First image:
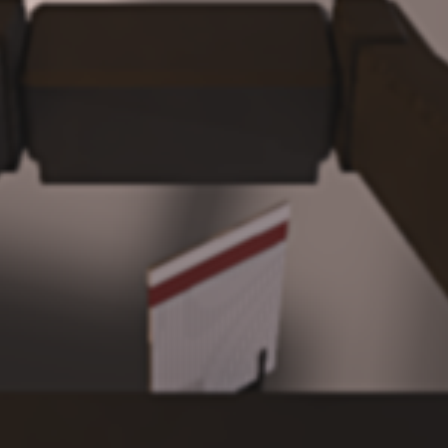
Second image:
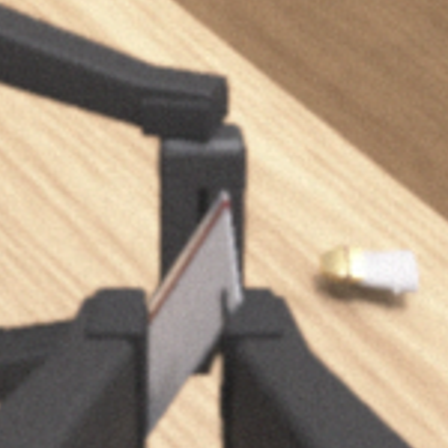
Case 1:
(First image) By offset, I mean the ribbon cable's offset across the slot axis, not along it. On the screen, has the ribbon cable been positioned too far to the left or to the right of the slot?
It has been positioned too far to the right.
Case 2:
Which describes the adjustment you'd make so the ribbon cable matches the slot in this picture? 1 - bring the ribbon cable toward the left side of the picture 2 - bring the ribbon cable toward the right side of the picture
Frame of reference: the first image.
1
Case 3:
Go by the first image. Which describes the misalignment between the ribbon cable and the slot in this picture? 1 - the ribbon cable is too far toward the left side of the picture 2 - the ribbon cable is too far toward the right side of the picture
2
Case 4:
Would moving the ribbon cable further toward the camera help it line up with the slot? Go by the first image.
No
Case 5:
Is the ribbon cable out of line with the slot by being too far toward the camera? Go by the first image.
Yes
